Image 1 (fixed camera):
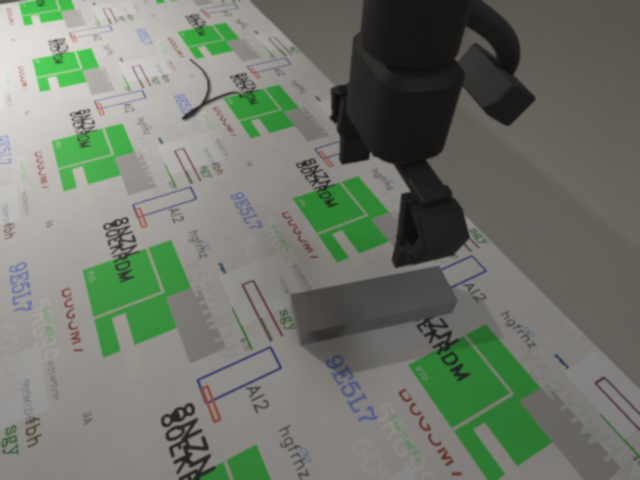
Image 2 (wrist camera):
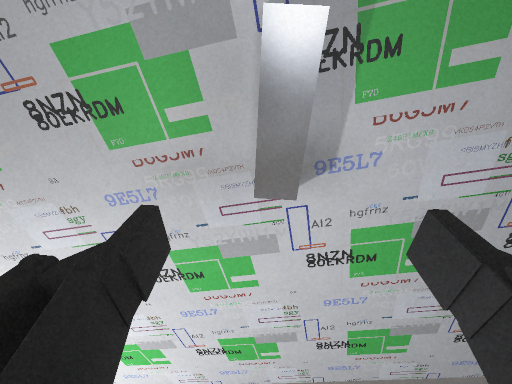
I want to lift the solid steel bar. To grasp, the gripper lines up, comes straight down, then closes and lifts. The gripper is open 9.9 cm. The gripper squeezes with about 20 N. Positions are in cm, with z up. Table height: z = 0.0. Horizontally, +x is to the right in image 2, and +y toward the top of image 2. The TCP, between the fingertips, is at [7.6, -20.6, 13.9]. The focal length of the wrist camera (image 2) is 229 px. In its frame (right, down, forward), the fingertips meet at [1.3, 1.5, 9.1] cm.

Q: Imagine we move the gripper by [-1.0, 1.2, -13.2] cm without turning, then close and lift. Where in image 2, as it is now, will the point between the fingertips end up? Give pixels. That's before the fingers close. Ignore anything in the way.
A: [264, 115]

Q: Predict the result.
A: It's held firmly, and lifts cleanly.

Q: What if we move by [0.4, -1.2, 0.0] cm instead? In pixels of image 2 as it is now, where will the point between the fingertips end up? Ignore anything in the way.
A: [295, 252]

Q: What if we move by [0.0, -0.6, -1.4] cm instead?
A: [283, 220]

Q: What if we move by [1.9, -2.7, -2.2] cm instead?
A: [317, 240]

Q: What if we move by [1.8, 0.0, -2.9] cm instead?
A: [320, 192]
